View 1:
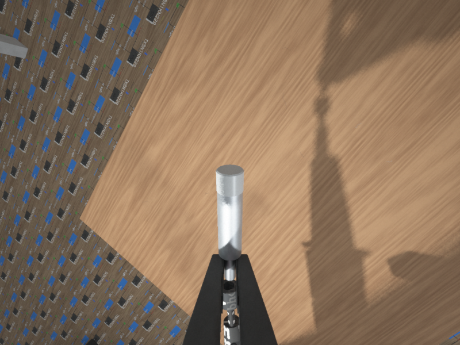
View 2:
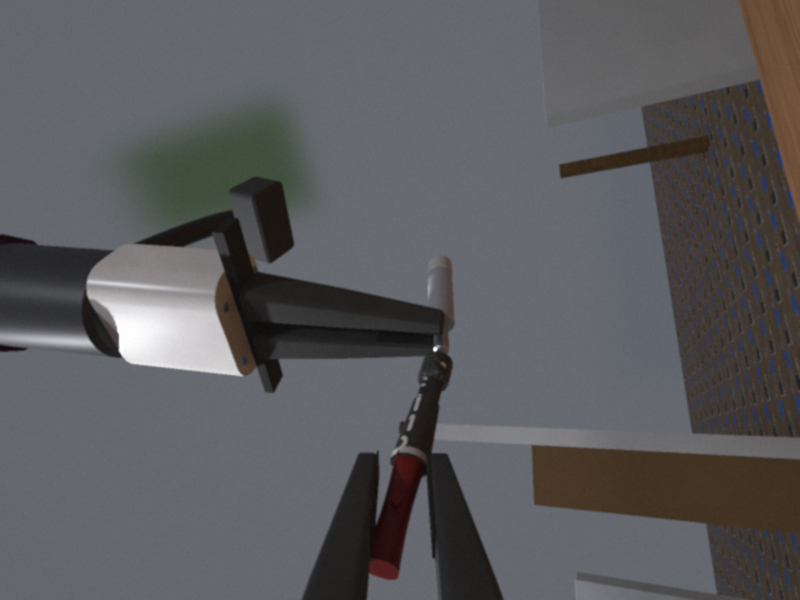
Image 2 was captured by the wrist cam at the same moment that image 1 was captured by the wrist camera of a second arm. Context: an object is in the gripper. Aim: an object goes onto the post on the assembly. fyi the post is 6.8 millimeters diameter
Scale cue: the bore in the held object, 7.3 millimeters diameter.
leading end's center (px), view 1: (228, 285)
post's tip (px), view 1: (230, 277)
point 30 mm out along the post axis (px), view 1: (230, 311)
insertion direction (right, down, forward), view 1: [0.00, -0.91, -0.41]
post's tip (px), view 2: (441, 351)
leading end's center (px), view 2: (438, 362)
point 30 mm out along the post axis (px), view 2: (442, 406)
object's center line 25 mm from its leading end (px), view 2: (426, 404)
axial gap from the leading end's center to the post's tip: 5.5 mm
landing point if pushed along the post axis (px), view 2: (438, 353)
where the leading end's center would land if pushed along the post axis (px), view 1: (228, 279)

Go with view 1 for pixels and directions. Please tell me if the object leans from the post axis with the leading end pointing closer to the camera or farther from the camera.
farther

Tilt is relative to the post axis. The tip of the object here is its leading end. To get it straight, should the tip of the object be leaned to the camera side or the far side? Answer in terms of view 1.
Lean it 11° to the camera side.

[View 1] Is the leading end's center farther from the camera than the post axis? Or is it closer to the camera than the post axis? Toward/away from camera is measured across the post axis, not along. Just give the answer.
closer

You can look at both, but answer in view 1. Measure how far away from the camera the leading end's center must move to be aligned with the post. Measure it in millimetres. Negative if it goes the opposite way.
1.4

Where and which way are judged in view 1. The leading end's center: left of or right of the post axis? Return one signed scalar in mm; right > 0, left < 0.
-1.0

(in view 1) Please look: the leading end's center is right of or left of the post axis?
left

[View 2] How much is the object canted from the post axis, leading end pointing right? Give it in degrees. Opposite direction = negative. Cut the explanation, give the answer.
11

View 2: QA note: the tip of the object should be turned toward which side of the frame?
Left
